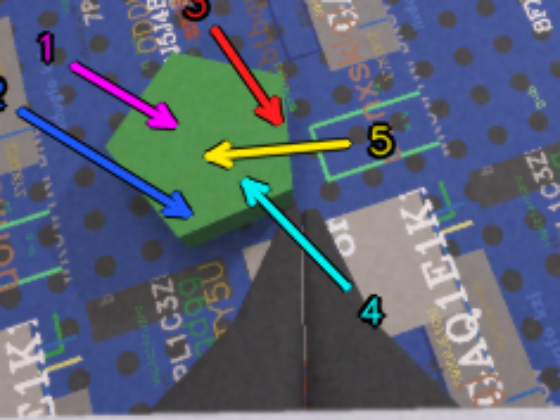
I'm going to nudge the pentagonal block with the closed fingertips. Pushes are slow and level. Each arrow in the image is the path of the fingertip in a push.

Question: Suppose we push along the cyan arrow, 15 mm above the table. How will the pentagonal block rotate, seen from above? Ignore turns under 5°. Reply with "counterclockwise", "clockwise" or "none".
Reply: none
